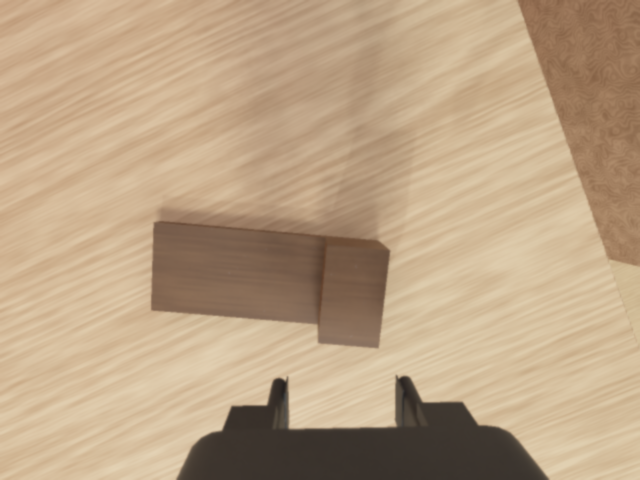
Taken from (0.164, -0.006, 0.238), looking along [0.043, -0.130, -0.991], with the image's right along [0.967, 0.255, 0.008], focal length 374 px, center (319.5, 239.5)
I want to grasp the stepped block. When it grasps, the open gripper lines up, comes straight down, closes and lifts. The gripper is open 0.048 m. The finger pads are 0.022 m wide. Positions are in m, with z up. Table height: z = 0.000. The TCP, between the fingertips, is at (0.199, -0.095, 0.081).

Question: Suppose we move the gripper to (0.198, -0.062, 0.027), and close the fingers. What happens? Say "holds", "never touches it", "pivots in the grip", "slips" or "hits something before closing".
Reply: holds
